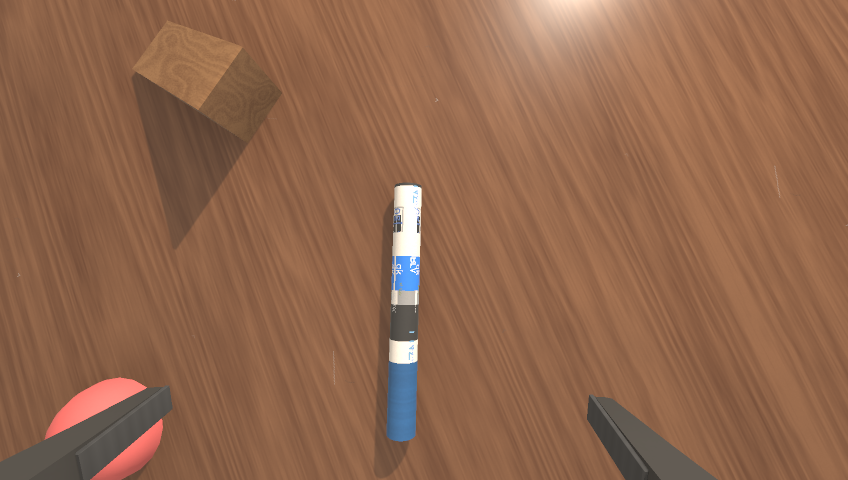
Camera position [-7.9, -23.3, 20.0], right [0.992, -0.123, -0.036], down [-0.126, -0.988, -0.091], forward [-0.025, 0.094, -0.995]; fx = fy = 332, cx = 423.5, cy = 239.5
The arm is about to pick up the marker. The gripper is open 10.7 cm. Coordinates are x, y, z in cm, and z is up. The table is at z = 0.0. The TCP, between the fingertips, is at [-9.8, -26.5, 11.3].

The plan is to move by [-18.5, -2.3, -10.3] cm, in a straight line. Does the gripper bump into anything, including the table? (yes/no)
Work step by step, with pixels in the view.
Path of the gripper's tip: [374, 401] to [91, 409]
Height above the table: 11.3 cm to 1.0 cm
Nothing is in the way.
Answer: no

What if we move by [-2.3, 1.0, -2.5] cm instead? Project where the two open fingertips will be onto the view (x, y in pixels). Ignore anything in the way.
[162, 345] and [477, 350]

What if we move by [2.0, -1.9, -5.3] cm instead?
[322, 389] and [584, 395]

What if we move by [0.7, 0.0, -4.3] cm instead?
[276, 353] and [555, 358]
